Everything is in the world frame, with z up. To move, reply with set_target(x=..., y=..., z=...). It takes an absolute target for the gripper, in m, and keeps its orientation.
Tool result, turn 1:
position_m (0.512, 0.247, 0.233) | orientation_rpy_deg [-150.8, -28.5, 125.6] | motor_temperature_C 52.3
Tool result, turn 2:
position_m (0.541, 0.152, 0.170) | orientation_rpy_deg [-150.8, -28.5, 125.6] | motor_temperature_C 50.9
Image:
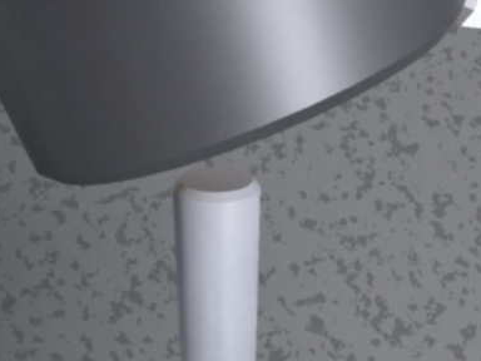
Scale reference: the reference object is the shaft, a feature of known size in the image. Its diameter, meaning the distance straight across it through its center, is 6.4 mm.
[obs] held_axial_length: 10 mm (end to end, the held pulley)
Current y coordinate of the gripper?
0.152 m

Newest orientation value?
[-150.8, -28.5, 125.6]

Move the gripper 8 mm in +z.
set_target(x=0.541, y=0.152, z=0.178)
